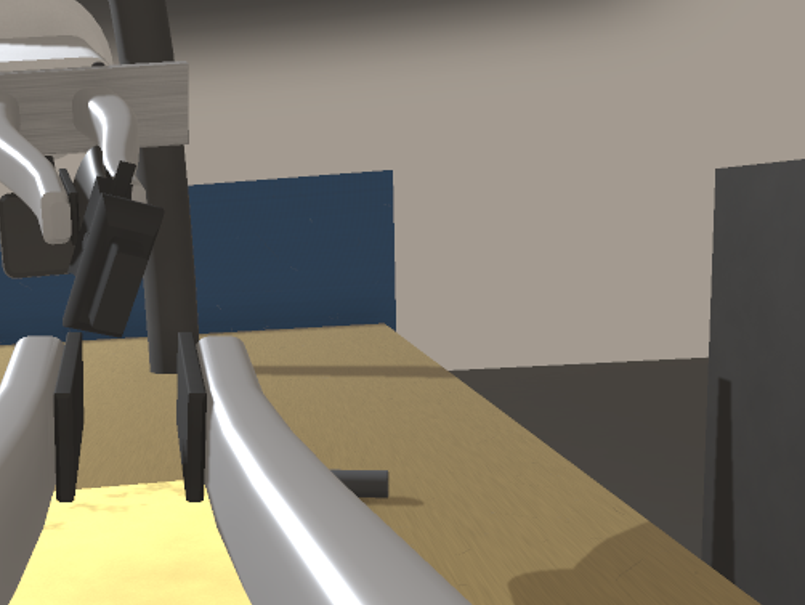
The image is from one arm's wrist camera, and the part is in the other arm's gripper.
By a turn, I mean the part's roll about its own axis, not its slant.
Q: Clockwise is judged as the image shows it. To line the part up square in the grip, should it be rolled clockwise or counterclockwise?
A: counterclockwise
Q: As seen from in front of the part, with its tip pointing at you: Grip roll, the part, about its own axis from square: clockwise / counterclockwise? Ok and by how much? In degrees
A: 18 degrees clockwise
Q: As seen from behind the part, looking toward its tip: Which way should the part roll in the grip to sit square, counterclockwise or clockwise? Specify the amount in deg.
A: 18 degrees clockwise
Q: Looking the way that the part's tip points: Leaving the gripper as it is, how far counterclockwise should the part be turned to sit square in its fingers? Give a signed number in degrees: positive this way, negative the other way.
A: -18
